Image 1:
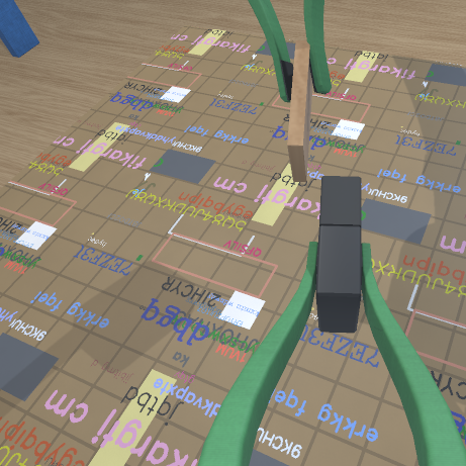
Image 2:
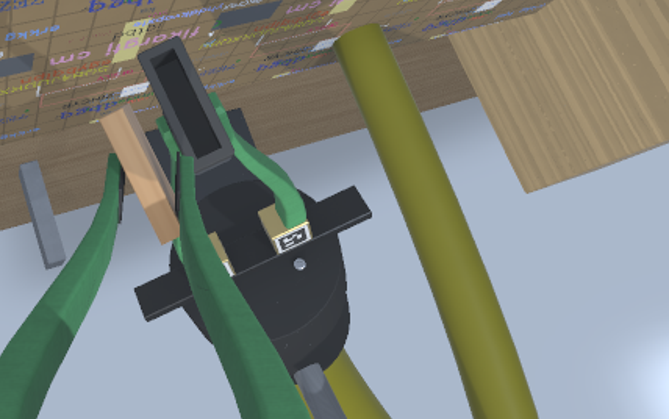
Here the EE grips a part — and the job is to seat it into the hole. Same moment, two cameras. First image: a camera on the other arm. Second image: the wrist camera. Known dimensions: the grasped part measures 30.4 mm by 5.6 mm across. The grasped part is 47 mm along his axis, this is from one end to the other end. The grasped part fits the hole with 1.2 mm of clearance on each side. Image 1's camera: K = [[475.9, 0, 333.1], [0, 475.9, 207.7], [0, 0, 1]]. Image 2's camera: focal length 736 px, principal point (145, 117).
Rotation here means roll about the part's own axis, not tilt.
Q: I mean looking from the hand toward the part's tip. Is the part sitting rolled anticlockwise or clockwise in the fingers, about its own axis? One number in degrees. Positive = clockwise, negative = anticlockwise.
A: -29
